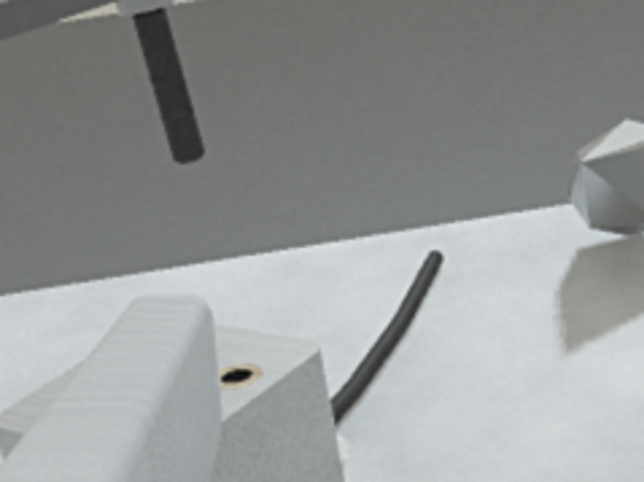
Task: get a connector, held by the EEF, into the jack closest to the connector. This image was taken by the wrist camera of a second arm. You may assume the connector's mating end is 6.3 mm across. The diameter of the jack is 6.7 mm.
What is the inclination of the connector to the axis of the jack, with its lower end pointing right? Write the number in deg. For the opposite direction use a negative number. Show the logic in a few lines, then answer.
Lower end at [190, 160]
20 mm back along its center line: [162, 59]
If it were straight, that would be at [169, 60]
The difference has a component of 7.1 px left
At about 5.38 px/mm, that's 7.1 / 5.38 = 1.3 mm
Its rear end leans asin(1.3 / 20) = 4° that way, so its lower end points right
Answer: +4
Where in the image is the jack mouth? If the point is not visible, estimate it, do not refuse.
[236, 376]
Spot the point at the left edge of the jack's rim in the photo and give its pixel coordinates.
[220, 379]
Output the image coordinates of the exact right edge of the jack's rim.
[252, 372]
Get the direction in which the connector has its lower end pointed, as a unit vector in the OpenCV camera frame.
[0.23, 0.93, 0.29]
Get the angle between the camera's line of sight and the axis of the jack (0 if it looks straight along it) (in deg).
64
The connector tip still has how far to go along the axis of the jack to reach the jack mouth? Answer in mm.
46.9 mm
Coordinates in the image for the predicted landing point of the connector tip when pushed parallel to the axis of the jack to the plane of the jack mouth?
[236, 376]
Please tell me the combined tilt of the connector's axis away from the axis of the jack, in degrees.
7
